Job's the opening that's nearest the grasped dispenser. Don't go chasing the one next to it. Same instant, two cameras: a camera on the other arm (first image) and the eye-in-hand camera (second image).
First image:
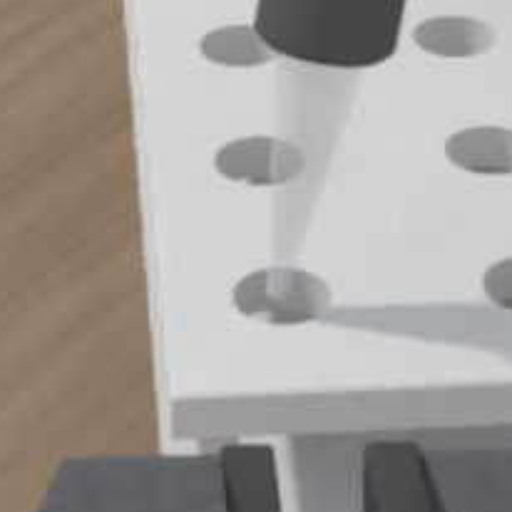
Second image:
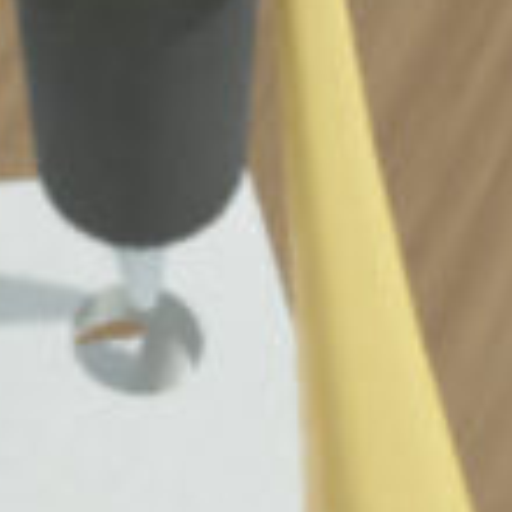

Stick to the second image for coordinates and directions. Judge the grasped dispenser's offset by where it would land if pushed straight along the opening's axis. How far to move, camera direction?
2.8 mm toward the camera.

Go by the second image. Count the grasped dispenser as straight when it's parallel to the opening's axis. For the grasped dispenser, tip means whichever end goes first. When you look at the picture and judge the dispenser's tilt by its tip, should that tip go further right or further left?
The tip should go further left.

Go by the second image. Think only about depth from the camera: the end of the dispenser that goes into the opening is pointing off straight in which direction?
Away from the camera

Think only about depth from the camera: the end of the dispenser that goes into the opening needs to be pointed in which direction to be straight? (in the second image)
Toward the camera
